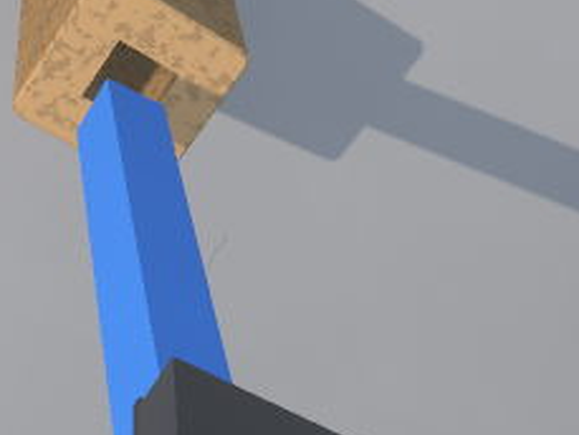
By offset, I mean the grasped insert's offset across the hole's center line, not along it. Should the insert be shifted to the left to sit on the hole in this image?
No
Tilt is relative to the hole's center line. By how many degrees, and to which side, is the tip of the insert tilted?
3° to the left
